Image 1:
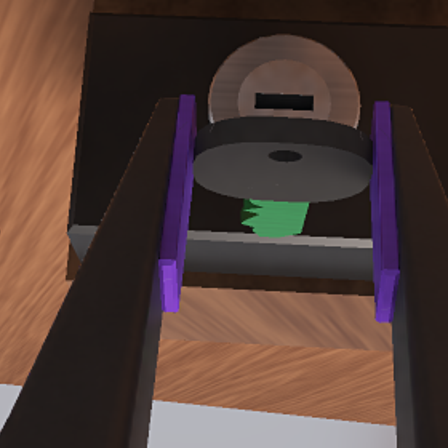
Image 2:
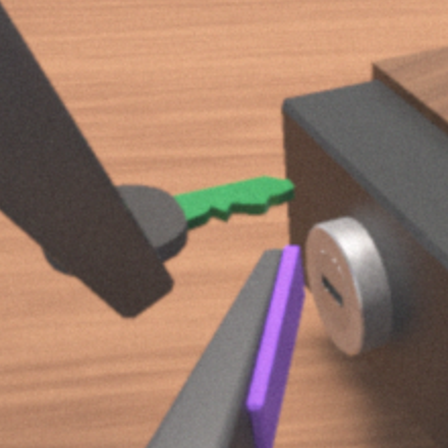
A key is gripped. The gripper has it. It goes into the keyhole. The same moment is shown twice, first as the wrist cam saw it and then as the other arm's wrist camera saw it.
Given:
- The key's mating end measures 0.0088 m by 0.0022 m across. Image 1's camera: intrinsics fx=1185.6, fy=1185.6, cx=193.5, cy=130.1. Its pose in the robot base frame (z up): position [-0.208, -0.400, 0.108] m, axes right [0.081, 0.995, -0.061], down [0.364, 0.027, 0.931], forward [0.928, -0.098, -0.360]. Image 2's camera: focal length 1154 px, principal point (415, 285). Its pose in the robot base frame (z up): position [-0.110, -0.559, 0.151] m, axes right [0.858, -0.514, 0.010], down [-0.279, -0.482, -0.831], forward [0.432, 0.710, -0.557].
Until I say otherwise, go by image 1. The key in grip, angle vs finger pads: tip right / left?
left
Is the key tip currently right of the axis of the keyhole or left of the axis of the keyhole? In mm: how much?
0.6 mm left
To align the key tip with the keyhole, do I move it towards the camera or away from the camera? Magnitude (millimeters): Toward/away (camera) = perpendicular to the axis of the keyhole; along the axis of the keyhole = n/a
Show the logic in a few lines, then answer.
Image 1: tip at (269, 229), keyhole at (284, 101)
Image 2: tip at (291, 189), keyhole at (332, 290)
Let g be the gap along the axis, d the offset away from image 1's camera, and s the offset to the right in image 1
s ≈ -0.6 mm
In image 1 it looks -18.9 mm out along the axis: 0.39 g + 0.92 d = -18.9
In image 2 it looks 1.9 mm out along the axis: 0.94 g + 0.21 d + 0.26 s = 1.9
Solving: g = 7.5 mm, d = -23.7 mm
Answer: 23.7 mm away
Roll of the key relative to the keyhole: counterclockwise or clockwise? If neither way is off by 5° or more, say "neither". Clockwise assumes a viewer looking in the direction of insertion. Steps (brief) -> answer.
Across its tip, its midline runs from (260, 229) to (278, 230)
Matched to the keyhole, that would run from (260, 229) to (278, 230)
So it's rolled about 0°
Answer: neither
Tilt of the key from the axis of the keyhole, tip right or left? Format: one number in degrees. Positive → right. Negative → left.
-2
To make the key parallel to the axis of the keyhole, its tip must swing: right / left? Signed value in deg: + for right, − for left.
2
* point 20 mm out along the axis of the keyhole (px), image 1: (289, 48)
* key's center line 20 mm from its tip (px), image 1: (277, 186)
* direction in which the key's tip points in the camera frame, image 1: [0.01, 0.36, 0.93]
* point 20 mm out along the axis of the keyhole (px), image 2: (227, 320)
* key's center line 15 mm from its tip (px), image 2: (204, 208)
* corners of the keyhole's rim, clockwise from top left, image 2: (321, 271), (343, 297), (343, 310), (322, 284)
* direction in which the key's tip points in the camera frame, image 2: [0.89, -0.24, 0.38]
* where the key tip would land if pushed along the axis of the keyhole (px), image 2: (332, 179)
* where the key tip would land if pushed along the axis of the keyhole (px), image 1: (268, 243)
